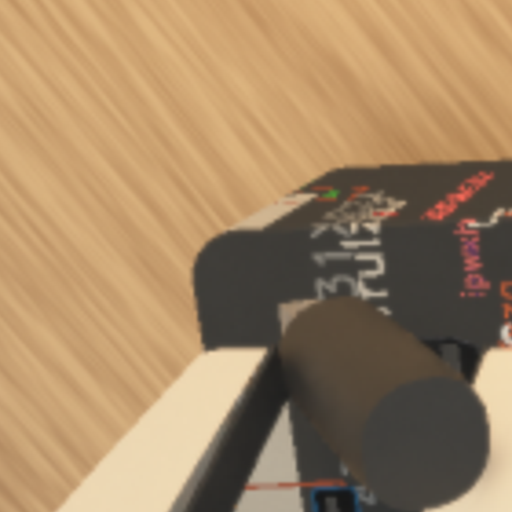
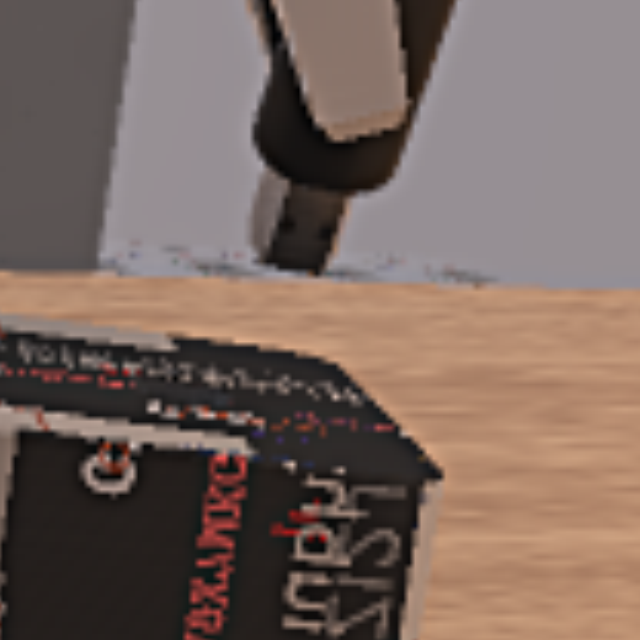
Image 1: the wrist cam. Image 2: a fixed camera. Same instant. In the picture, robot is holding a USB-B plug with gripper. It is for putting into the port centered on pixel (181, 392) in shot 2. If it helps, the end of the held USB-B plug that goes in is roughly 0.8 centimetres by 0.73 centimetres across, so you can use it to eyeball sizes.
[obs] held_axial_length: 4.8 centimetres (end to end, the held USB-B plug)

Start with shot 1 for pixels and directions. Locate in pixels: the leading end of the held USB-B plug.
[314, 331]
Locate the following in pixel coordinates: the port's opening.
[450, 369]
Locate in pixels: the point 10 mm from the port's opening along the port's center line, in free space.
[426, 397]
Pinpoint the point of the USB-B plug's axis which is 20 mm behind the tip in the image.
[354, 371]
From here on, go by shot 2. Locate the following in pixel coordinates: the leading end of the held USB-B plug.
[291, 248]
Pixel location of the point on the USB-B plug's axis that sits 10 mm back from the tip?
[317, 167]
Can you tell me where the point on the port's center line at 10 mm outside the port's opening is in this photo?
[197, 284]
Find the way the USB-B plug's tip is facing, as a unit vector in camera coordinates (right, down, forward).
[-0.17, 0.77, 0.61]
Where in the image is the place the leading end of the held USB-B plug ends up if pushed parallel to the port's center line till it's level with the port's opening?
[270, 382]
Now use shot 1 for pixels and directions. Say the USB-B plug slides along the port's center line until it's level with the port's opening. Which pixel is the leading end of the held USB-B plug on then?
[352, 299]
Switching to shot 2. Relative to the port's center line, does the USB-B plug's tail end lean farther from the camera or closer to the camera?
closer
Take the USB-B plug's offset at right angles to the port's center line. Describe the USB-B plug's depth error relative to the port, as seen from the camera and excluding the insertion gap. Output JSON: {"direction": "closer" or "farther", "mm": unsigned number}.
{"direction": "farther", "mm": 13.1}
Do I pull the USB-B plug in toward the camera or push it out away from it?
Pull it in toward the camera, 13.1 mm.
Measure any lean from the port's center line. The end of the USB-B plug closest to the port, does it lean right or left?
It leans left.
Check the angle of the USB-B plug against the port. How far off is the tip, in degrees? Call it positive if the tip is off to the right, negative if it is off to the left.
-7°
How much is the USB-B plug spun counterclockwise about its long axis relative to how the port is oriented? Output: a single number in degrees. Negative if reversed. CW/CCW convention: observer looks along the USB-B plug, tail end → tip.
-3
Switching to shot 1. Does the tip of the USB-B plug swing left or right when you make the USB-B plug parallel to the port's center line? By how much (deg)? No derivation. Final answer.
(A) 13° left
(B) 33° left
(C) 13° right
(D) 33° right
D
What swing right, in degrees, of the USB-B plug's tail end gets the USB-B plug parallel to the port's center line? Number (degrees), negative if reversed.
-33
